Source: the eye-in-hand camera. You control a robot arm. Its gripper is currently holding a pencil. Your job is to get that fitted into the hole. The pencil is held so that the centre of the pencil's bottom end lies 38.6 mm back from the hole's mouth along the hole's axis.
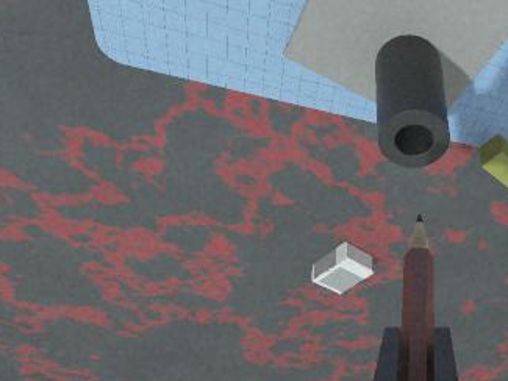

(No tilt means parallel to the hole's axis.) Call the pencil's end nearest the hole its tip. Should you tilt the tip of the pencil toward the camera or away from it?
toward
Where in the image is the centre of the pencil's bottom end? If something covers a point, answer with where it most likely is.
(419, 215)
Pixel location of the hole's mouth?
(414, 141)
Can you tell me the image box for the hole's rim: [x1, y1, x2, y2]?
[394, 125, 433, 156]
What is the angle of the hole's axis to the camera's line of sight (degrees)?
42
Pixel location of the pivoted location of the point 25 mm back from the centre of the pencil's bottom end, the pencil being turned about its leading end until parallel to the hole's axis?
(423, 267)
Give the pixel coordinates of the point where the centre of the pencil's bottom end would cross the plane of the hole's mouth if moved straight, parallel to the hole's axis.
(413, 143)
